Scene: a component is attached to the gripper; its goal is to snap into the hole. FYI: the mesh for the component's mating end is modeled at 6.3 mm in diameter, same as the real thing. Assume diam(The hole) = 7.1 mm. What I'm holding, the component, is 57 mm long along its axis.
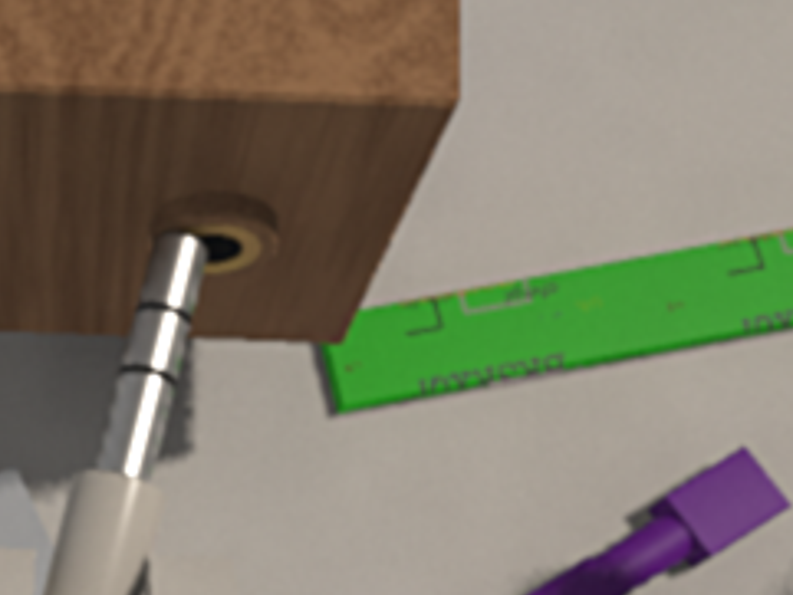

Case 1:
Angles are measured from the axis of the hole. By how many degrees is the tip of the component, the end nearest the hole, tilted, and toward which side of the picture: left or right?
12° to the right

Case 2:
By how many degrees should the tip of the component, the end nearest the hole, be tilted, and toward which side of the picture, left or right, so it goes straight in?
12° to the left

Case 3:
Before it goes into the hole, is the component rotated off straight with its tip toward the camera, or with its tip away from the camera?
It's rotated with its tip toward the camera.

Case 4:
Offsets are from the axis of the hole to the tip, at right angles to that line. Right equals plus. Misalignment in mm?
-3.6 mm

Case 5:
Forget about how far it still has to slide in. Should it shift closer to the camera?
No

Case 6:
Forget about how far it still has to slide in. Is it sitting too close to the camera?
Yes

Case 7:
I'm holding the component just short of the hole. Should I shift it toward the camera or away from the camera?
I should shift it away from the camera.
